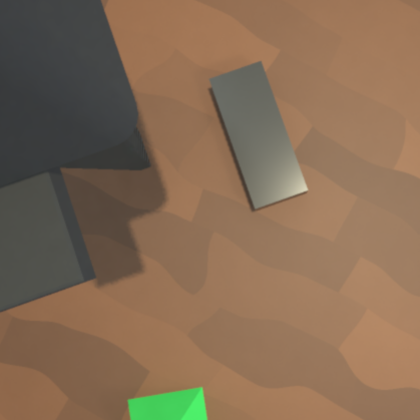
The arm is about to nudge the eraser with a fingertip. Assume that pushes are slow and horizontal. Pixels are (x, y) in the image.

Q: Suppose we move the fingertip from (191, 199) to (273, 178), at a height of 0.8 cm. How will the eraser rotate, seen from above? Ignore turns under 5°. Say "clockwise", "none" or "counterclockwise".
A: counterclockwise
